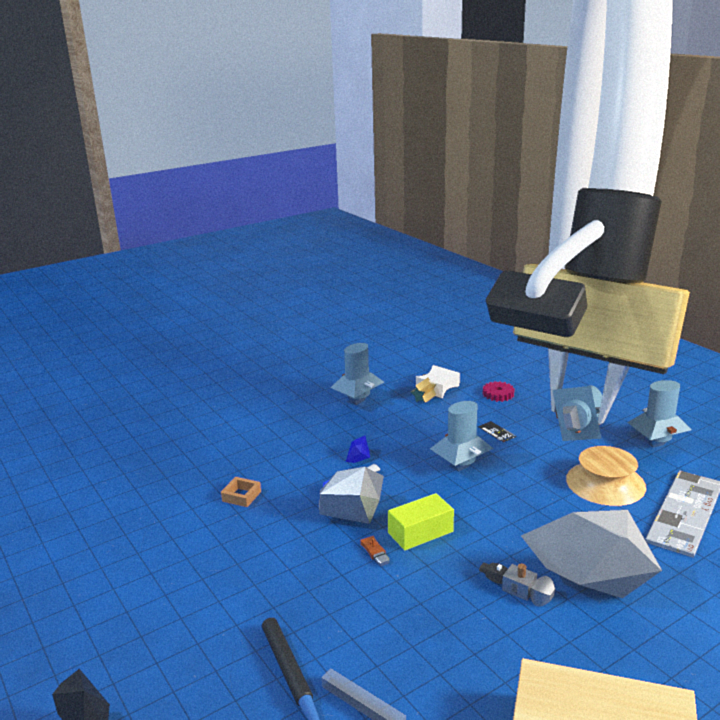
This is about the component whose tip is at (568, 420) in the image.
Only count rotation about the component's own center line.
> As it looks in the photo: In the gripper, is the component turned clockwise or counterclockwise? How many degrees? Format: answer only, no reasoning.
20° counterclockwise
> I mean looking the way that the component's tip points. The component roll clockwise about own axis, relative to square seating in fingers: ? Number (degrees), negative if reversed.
+20
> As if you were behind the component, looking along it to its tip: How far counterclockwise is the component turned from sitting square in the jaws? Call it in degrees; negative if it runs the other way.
-20
